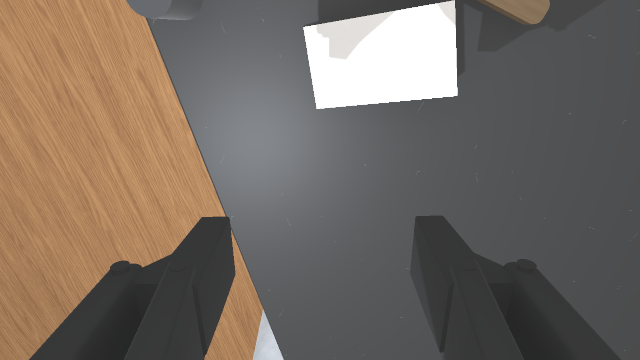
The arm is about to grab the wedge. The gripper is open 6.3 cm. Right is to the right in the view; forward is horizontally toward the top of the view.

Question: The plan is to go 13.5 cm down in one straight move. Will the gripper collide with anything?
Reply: No
